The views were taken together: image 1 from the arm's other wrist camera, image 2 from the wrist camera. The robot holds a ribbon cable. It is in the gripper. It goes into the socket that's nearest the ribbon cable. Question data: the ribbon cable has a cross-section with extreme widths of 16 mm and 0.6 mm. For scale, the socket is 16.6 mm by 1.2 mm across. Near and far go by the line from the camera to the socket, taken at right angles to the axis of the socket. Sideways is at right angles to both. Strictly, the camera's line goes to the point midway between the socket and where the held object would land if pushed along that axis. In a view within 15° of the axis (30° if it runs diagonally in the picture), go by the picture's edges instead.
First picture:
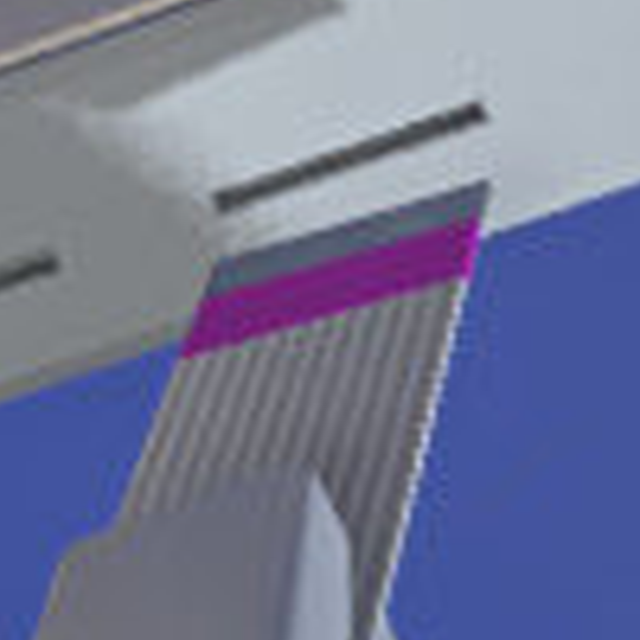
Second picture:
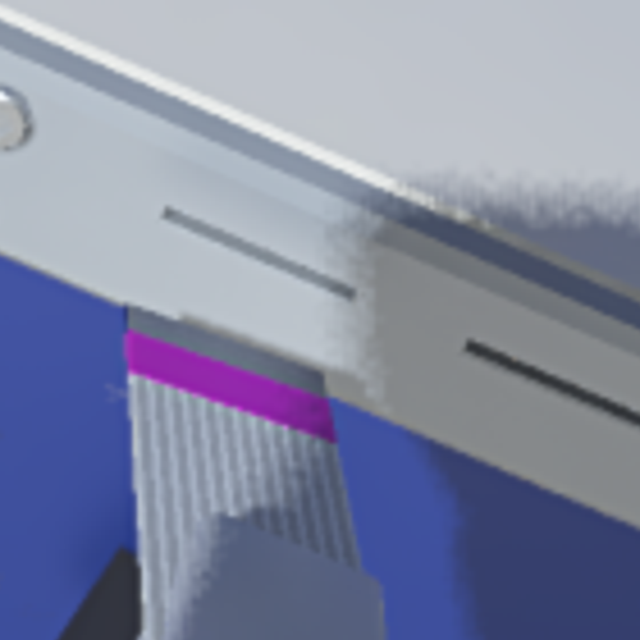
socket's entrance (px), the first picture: [347, 158]
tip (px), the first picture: [351, 225]
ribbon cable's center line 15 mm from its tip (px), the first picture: [303, 376]
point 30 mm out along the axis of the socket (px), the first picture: [268, 323]
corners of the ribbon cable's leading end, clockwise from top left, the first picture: [216, 260], [486, 178], [490, 188], [220, 270]
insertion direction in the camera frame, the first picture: [0.13, -0.15, 0.98]
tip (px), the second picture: [224, 340]
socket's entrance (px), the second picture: [260, 256]
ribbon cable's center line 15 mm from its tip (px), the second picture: [239, 449]
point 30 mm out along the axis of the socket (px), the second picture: [212, 510]
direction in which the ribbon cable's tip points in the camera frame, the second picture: [-0.11, -0.37, 0.92]
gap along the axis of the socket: 12.9 mm
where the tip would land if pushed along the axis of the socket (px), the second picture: [244, 241]
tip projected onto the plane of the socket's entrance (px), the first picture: [380, 160]
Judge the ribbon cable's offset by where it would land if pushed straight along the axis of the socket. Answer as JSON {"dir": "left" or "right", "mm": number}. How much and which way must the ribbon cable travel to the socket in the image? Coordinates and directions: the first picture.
{"dir": "left", "mm": 1.8}
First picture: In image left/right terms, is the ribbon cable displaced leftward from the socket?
No
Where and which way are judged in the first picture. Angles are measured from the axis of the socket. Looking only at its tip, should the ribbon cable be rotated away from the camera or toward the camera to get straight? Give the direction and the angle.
Away from the camera, 13°
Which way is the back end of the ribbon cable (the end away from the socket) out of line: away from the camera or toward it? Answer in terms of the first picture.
Away from the camera
